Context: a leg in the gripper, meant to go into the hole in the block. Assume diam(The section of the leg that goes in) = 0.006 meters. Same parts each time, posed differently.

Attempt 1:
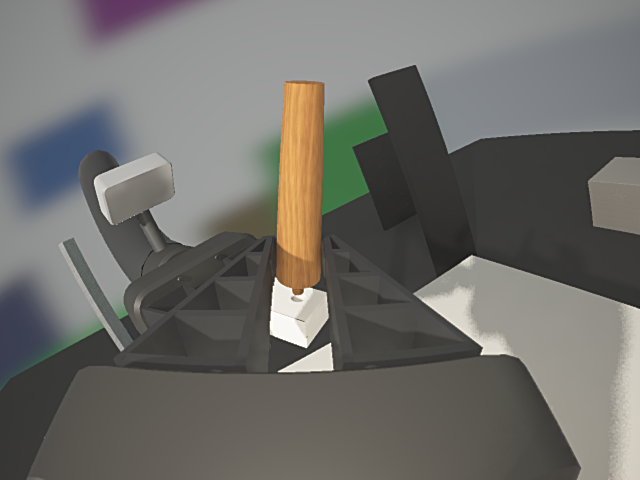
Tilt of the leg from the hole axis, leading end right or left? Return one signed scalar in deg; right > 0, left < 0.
-4
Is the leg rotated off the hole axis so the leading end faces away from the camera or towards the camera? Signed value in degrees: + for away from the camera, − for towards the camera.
3
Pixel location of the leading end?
(297, 292)
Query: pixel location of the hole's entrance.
(298, 297)
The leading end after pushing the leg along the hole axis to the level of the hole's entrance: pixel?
(298, 303)

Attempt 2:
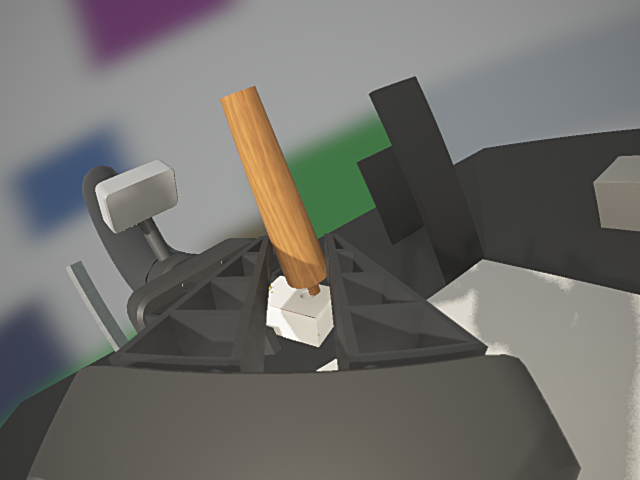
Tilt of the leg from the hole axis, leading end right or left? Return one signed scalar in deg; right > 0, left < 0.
14
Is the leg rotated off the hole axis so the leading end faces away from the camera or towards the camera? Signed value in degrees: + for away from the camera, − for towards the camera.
1
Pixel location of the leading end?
(315, 292)
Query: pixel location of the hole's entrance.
(307, 294)
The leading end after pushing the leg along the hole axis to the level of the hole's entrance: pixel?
(315, 293)

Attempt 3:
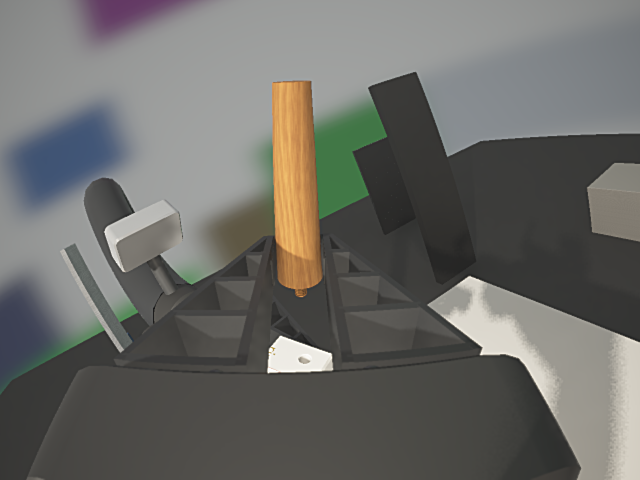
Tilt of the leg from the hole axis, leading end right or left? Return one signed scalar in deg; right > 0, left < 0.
0
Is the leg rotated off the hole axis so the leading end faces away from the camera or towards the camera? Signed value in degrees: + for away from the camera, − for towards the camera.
0
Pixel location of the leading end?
(301, 293)
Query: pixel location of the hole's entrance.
(305, 358)
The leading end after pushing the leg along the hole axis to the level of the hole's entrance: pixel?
(304, 358)

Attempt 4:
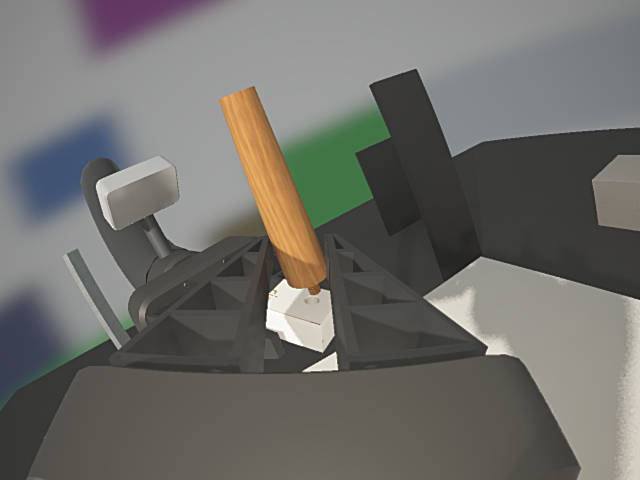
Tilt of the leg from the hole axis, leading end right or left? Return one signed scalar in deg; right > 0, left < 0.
16
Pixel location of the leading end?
(315, 292)
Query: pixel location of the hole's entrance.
(312, 299)
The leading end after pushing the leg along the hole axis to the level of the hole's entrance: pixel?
(315, 298)
